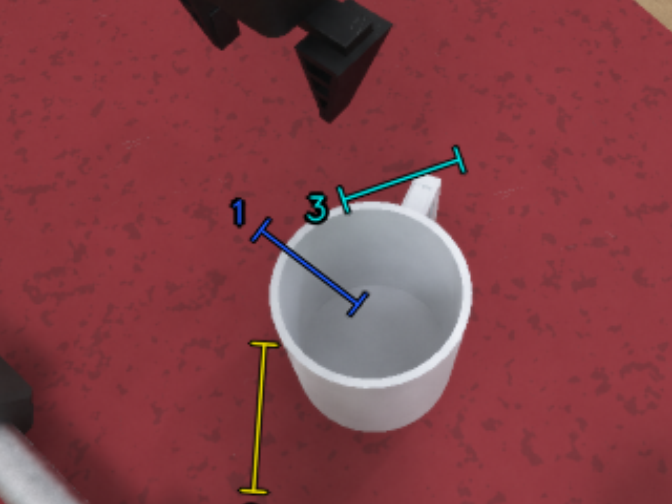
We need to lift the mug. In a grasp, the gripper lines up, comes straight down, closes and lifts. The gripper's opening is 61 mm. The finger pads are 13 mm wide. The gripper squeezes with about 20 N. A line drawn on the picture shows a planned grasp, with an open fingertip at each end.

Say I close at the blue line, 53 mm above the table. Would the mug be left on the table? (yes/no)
no
